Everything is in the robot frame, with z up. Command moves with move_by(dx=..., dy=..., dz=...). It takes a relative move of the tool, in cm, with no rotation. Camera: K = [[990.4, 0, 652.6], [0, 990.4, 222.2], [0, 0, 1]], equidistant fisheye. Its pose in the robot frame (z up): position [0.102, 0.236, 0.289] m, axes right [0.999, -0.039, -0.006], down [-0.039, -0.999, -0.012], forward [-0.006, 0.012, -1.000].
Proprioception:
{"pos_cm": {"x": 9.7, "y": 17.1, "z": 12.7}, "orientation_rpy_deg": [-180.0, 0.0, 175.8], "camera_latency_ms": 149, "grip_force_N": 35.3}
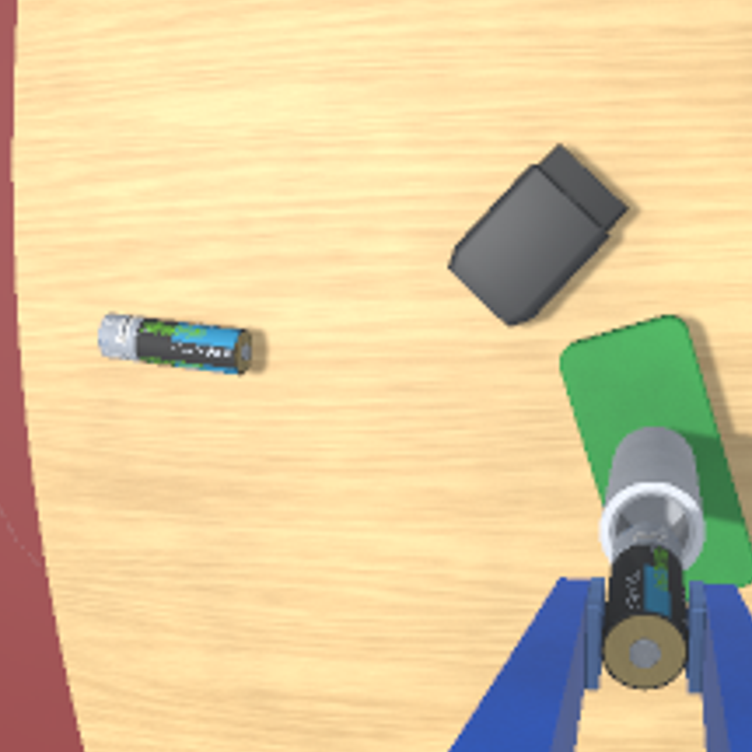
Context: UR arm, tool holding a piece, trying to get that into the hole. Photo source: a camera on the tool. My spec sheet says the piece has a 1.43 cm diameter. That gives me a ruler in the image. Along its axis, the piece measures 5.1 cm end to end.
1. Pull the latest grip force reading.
35.3 N
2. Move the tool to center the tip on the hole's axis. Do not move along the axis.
move_by(dx=0.1, dy=0.0, dz=0.0)
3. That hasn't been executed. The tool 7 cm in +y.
move_by(dx=0.0, dy=7.0, dz=0.0)
